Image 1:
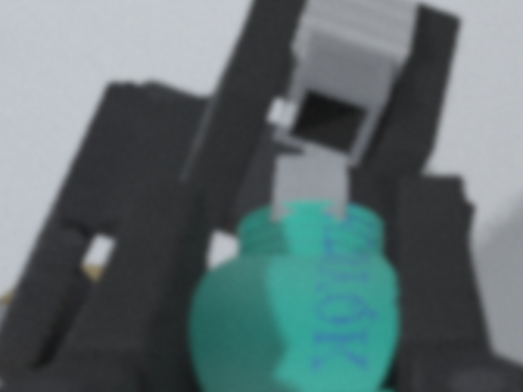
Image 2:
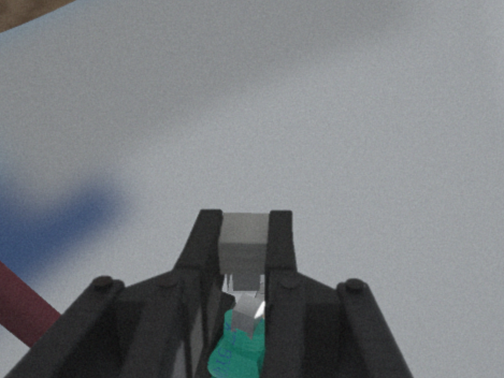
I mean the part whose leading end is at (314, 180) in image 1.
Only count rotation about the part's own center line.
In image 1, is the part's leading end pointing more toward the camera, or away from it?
Away
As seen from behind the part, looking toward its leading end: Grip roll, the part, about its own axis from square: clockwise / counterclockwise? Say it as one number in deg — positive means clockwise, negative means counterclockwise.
0
